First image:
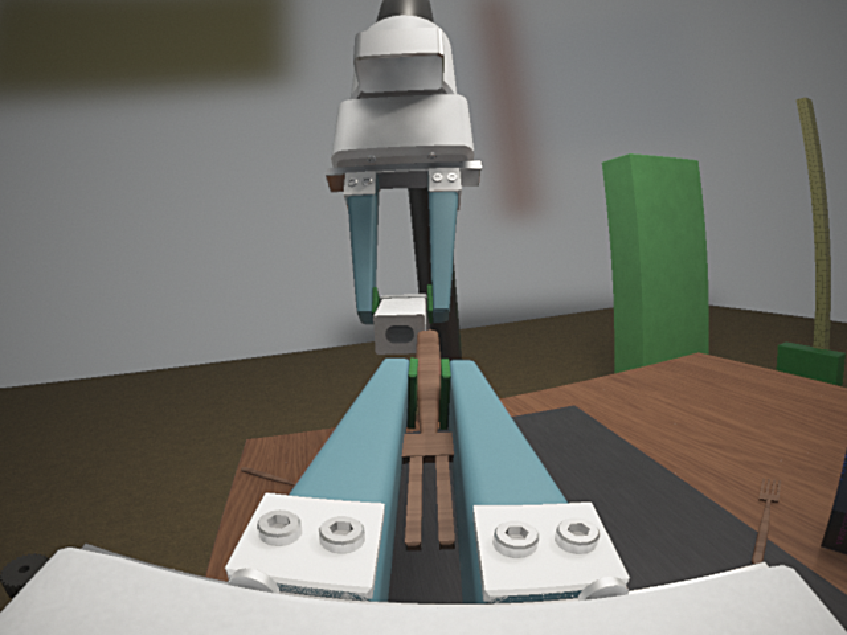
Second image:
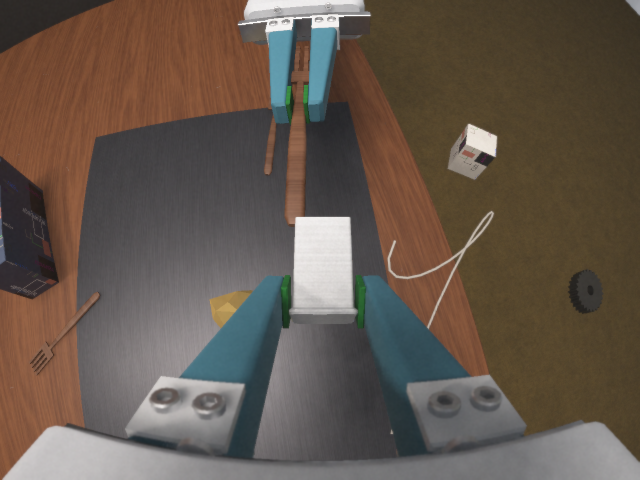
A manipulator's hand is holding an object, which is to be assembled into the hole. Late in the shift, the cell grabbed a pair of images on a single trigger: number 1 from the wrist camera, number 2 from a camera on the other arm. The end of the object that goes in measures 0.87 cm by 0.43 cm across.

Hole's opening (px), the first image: (399, 334)
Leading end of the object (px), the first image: (427, 333)
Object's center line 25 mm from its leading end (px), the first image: (427, 351)
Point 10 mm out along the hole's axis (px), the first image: (398, 340)
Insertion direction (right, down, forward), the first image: [0.01, -0.23, 0.97]
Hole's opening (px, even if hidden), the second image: (322, 226)
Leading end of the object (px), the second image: (294, 225)
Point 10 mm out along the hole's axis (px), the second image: (322, 205)
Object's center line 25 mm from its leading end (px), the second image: (296, 175)
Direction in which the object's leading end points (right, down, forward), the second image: [0.00, 0.91, -0.42]
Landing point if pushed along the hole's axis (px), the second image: (294, 226)
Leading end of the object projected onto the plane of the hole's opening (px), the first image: (427, 333)

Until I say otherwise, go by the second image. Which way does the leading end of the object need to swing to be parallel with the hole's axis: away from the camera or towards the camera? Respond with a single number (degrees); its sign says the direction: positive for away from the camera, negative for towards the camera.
0

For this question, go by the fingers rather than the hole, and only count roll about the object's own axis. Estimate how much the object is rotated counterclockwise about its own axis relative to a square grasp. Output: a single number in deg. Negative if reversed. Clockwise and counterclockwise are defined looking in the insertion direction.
4
